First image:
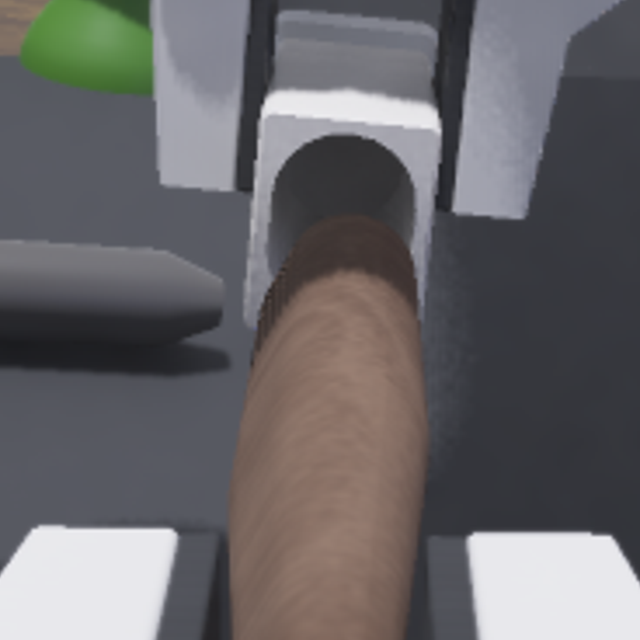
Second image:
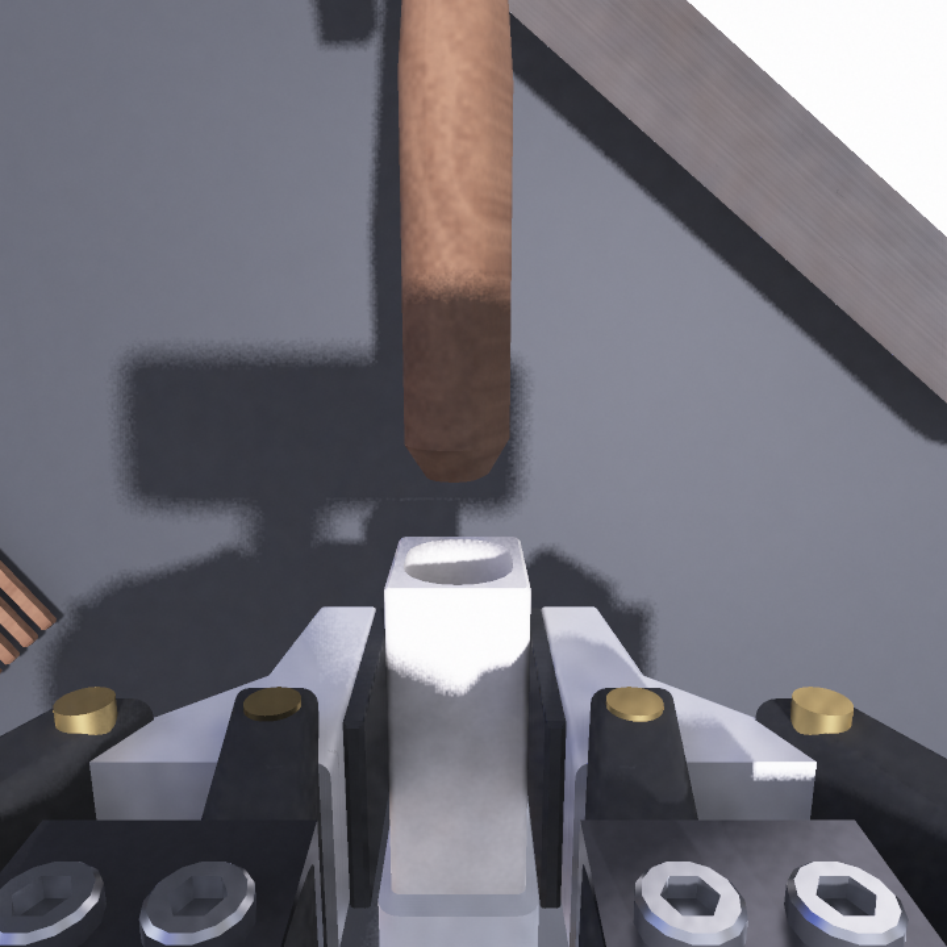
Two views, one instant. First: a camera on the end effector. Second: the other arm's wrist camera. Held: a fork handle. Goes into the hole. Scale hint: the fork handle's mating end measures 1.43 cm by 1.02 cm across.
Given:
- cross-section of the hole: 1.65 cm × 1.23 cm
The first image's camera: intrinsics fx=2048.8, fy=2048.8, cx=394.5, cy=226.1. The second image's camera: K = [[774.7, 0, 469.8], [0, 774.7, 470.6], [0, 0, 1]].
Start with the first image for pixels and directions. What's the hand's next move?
Roll the fork handle 24.0° anticlockwise, as seen from its rear end. Move the fork handle 0.0021 m nearer to the camera. Then guide it straight in.
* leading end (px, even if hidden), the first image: (337,285)
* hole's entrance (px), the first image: (341,228)
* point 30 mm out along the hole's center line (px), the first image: (336,337)
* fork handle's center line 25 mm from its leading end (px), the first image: (332,387)
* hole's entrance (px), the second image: (458,560)
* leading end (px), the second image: (458,474)
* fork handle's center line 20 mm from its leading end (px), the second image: (457,296)
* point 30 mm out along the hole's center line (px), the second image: (457,291)
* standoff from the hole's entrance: 0.0096 m
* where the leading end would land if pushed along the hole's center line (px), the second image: (458,554)
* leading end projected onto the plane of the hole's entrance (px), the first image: (339,253)
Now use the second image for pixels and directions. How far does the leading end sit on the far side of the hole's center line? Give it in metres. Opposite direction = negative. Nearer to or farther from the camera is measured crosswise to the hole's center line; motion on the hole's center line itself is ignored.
0.0021
